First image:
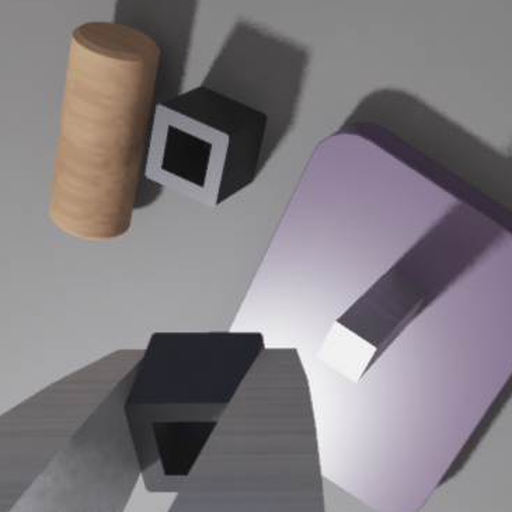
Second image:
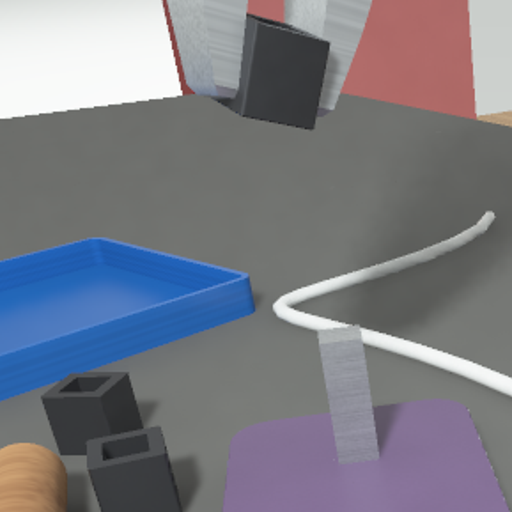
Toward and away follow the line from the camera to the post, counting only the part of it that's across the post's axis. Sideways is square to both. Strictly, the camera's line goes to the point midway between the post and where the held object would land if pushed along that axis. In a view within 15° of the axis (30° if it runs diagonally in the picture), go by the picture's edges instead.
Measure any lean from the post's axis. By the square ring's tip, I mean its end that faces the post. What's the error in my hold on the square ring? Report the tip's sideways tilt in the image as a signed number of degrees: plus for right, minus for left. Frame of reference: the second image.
-20°

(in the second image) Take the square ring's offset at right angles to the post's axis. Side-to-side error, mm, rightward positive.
-9.2 mm

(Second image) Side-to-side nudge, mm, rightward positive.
9.2 mm

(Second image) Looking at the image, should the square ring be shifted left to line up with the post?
No

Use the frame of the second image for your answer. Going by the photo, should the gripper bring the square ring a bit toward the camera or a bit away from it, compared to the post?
A bit toward the camera, 14.8 mm.
